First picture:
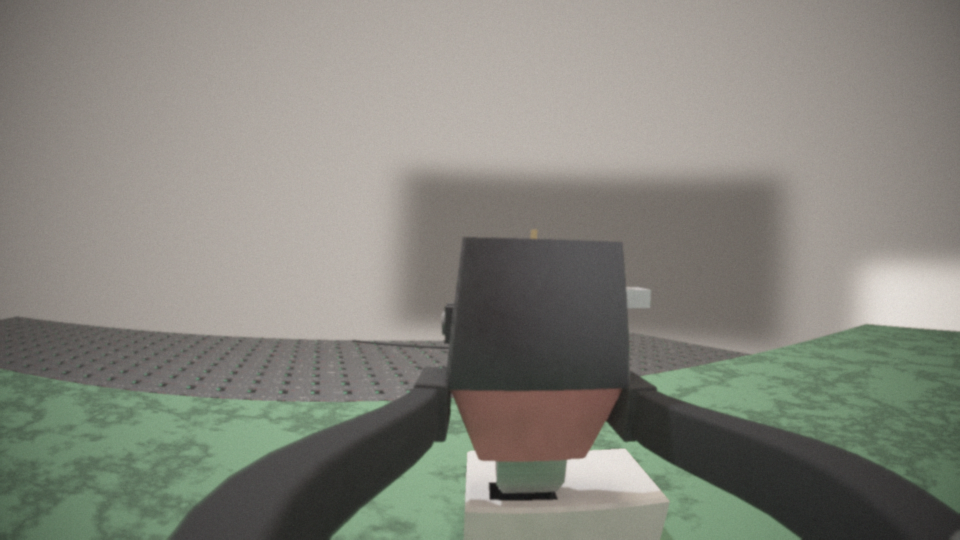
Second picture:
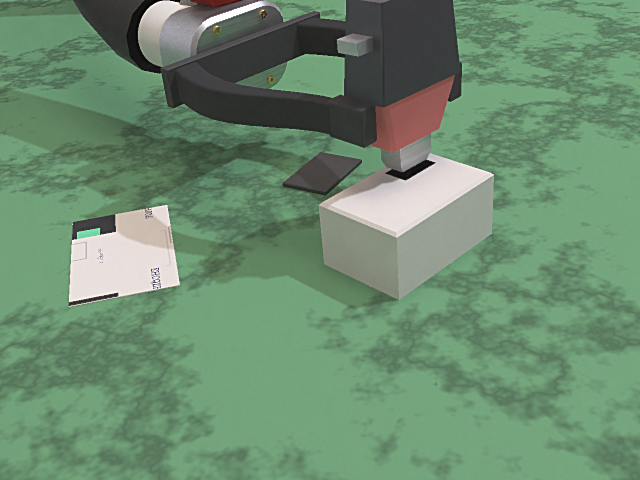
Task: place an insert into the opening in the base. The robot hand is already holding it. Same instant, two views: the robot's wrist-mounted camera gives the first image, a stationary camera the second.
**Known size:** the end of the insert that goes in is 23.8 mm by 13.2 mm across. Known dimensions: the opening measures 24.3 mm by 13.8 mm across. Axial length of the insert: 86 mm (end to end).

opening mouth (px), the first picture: (522, 491)
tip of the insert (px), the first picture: (528, 484)
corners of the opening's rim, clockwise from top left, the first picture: (488, 481), (551, 481), (558, 500), (489, 500)
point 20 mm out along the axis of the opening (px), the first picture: (526, 443)
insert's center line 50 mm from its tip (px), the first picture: (536, 352)
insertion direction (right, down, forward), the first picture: [-0.04, 1.00, -0.01]
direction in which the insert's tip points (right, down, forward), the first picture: [-0.02, 1.00, 0.03]
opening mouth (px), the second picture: (410, 167)
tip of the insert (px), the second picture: (406, 162)
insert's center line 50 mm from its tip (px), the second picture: (402, 66)
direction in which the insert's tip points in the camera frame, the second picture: [0.09, 0.86, 0.50]
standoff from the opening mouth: 0.003 m
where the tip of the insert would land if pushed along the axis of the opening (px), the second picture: (407, 168)
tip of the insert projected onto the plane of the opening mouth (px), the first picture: (527, 492)
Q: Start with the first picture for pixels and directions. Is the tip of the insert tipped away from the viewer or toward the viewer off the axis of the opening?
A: away
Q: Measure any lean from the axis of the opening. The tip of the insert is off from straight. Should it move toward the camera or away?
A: toward
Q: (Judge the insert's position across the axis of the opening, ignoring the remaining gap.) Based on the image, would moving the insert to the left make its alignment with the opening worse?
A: No
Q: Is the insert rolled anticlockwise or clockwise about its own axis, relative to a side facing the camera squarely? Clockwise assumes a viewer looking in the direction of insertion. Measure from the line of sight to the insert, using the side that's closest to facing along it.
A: anticlockwise
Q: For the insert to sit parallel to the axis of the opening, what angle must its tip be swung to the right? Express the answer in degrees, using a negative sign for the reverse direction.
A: -1
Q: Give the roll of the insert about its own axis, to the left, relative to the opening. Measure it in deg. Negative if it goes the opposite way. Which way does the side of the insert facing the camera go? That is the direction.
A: 0
